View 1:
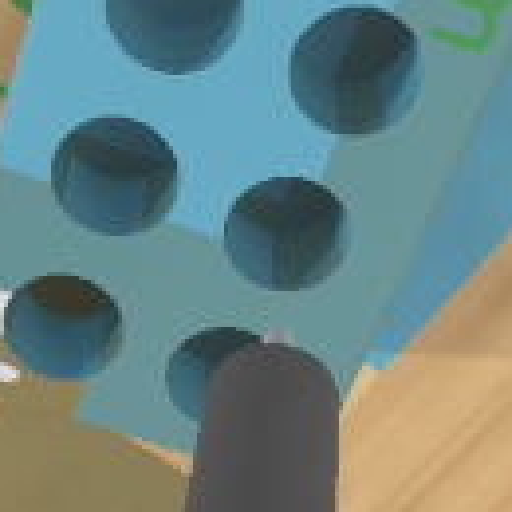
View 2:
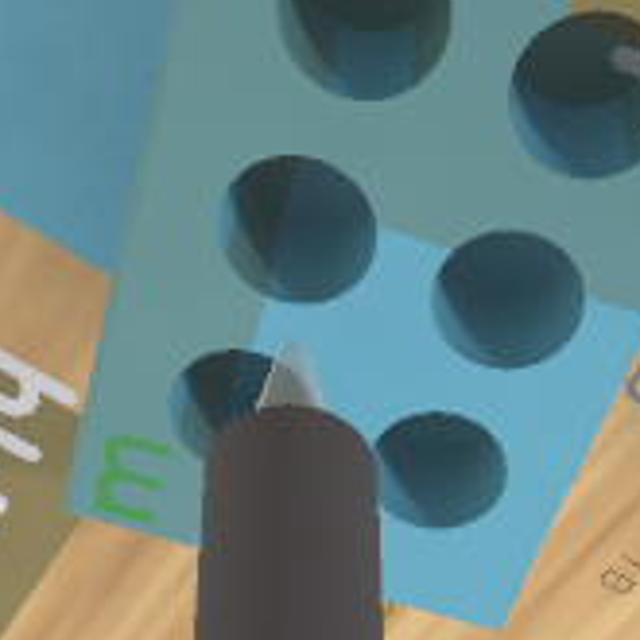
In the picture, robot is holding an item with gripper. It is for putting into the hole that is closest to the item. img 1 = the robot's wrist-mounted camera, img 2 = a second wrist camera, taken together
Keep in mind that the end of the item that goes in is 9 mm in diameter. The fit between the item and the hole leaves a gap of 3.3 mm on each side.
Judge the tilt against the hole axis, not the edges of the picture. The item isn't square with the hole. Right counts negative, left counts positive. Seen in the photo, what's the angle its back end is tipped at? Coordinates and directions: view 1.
3°

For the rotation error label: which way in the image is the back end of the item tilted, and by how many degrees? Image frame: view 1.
Left, 3°

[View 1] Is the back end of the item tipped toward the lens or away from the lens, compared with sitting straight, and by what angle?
Toward the lens, 5°

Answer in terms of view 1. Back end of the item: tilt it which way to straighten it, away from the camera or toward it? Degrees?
Away from the camera, 5°

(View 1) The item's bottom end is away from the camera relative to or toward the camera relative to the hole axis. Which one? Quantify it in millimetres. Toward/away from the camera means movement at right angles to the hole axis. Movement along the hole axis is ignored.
0.6 mm away
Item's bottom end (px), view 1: (279, 331)
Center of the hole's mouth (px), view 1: (287, 235)
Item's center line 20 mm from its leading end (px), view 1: (270, 415)
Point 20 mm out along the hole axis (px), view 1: (290, 316)
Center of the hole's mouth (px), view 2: (297, 232)
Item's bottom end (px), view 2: (292, 345)
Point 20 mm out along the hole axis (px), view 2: (280, 340)
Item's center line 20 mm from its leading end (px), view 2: (291, 495)
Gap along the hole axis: 22.0 mm
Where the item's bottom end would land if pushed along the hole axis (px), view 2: (309, 225)
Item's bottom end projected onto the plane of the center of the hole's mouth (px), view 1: (276, 240)
